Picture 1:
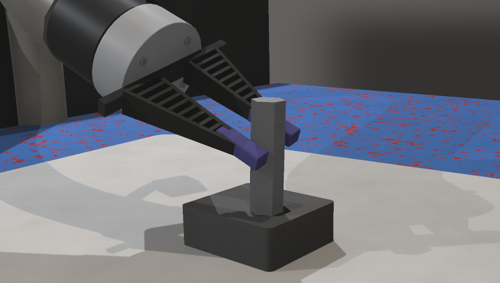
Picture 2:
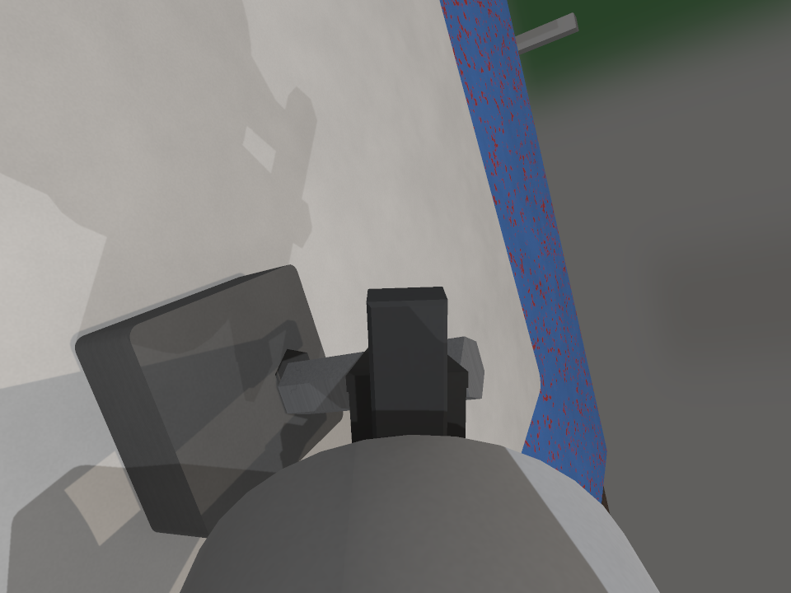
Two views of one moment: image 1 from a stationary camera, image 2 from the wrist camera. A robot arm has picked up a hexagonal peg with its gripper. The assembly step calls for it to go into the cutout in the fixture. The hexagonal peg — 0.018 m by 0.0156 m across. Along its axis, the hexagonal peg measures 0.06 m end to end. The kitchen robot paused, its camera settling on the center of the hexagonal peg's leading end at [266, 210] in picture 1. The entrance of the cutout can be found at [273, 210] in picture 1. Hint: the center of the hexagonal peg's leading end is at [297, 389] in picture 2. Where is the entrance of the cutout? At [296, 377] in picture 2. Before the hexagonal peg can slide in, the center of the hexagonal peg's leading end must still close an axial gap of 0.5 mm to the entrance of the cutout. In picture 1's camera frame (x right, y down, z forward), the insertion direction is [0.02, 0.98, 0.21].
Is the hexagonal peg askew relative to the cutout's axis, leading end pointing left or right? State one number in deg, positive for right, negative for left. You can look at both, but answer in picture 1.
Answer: -2.1

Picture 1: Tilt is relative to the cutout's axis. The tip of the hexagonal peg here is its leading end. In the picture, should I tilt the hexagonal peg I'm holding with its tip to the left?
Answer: No

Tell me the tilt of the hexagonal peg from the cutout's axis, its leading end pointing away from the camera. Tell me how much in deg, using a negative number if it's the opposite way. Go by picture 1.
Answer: +0.8

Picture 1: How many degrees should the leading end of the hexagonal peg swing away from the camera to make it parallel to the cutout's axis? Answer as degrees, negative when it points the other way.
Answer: -0.8

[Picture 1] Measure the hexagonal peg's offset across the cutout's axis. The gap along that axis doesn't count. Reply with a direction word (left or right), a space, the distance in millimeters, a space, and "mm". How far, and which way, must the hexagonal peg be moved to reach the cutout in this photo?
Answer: right 4 mm

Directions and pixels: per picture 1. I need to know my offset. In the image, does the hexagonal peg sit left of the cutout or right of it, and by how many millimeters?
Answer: Left of it, 4 mm

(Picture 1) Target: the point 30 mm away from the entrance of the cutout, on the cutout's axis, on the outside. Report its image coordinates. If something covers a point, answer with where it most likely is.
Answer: [272, 155]

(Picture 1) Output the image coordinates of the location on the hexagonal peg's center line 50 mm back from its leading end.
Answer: [268, 117]

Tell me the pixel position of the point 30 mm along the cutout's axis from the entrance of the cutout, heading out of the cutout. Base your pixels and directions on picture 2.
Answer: [375, 369]

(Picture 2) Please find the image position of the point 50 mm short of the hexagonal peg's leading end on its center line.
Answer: [440, 371]

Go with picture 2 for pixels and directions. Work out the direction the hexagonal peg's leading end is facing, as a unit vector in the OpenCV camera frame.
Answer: [-0.87, 0.18, 0.45]

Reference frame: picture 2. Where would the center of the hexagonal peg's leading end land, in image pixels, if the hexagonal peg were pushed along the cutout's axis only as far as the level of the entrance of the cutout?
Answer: [295, 389]

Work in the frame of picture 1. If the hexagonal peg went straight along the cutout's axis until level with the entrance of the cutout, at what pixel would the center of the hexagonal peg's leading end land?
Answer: [266, 211]
